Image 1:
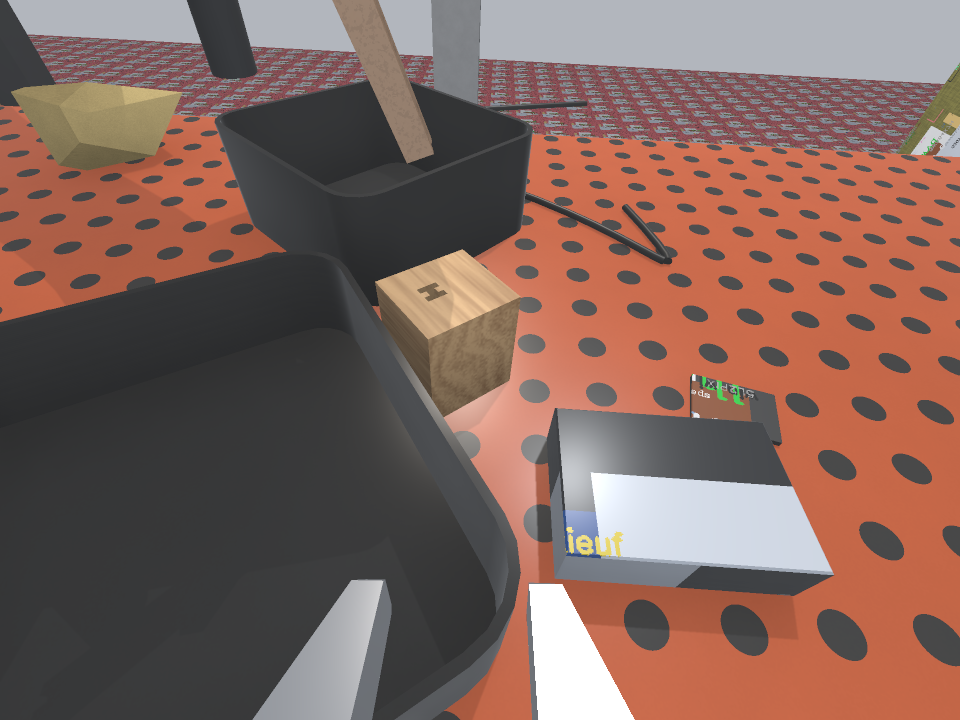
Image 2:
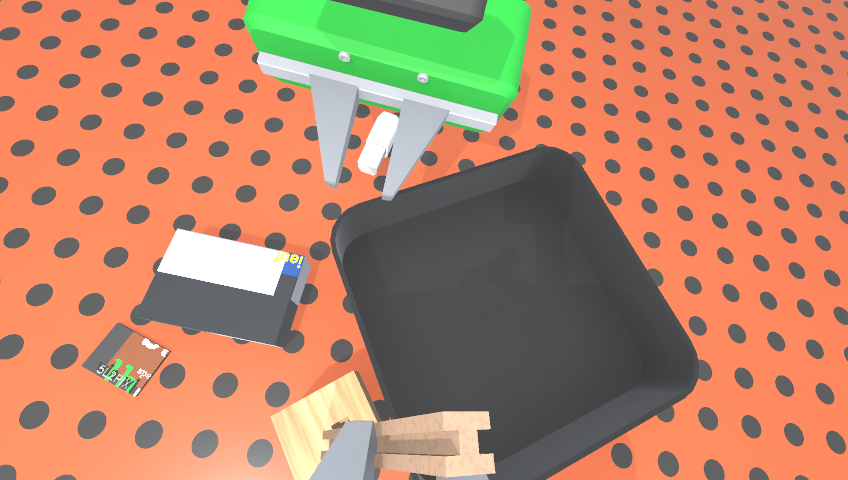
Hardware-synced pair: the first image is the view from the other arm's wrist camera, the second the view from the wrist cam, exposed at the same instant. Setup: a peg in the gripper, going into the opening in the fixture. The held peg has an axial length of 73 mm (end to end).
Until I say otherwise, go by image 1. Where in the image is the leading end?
[419, 150]

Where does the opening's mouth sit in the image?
[432, 291]

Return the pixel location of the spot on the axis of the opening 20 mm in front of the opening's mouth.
[429, 238]

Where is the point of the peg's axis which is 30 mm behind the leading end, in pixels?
[362, 14]

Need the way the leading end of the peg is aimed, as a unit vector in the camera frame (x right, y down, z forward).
[0.27, 0.51, 0.82]

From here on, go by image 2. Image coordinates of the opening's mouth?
[343, 429]

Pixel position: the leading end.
[334, 444]

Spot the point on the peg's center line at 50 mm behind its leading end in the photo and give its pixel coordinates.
[399, 443]

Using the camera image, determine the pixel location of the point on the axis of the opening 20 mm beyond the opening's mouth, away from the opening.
[338, 437]

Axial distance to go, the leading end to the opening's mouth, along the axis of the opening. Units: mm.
46.6 mm

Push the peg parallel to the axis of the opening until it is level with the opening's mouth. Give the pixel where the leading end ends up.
[347, 424]

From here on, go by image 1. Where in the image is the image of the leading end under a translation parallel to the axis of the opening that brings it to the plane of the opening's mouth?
[428, 295]

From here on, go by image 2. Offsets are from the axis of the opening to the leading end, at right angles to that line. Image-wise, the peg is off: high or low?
High

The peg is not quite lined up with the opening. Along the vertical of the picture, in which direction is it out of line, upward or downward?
Upward

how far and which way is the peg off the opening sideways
1.4 mm right

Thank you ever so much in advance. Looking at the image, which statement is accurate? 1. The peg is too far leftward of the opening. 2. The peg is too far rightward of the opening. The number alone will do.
2

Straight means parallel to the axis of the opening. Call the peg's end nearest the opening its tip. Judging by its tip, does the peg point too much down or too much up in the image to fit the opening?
down

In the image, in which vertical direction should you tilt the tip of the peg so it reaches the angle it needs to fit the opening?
Up

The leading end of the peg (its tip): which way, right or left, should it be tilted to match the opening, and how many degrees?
Right, 18.9°

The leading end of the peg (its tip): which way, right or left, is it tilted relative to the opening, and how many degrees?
Left, 18.9°

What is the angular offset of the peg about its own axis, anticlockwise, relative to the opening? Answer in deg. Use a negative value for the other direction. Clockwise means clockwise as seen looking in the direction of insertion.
-29.5

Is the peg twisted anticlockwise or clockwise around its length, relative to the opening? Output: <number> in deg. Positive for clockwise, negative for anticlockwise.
+29.5
